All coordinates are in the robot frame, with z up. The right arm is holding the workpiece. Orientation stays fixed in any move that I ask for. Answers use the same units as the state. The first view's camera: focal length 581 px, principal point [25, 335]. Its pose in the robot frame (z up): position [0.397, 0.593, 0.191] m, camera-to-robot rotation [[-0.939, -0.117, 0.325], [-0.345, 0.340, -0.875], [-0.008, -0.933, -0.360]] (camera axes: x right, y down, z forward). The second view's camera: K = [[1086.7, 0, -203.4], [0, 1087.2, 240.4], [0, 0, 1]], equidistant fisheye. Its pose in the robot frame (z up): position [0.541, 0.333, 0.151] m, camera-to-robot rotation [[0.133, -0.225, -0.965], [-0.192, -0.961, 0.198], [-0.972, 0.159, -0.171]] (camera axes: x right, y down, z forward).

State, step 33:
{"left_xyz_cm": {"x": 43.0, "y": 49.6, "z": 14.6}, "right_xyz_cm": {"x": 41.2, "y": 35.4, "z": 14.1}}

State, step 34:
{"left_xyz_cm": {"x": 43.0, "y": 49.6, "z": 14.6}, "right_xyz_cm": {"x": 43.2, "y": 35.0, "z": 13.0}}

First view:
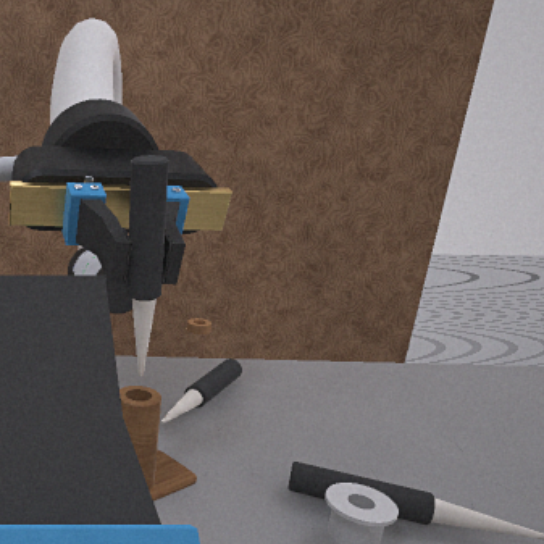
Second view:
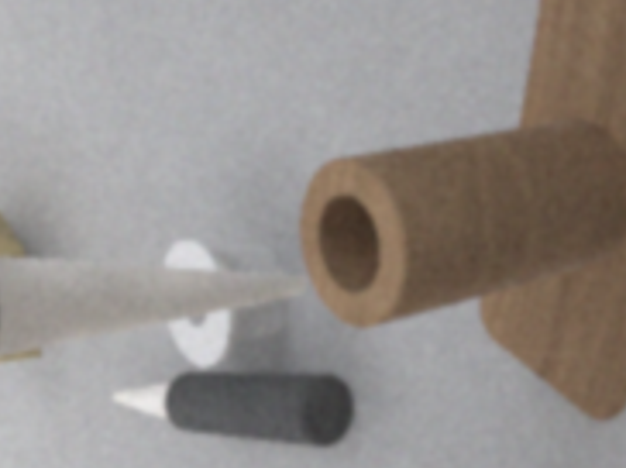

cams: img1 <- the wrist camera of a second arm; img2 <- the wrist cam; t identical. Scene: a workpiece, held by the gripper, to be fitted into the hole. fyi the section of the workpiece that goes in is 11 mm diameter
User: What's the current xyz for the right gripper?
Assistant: {"x": 43.2, "y": 35.0, "z": 13.0}
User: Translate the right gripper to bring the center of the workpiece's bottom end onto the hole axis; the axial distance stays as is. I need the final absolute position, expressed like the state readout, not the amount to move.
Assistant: {"x": 43.2, "y": 35.4, "z": 13.0}
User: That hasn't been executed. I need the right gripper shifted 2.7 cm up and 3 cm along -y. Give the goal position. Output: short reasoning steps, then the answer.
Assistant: Now at {"x": 43.2, "y": 35.0, "z": 13.0}
Move by {"x": 0.0, "y": -3.0, "z": 2.7}
x: 43.2 + 0.0 = 43.2
y: 35.0 - 3.0 = 32.0
z: 13.0 + 2.7 = 15.7
Final answer: {"x": 43.2, "y": 32.0, "z": 15.7}
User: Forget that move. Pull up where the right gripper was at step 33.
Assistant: {"x": 41.2, "y": 35.4, "z": 14.1}
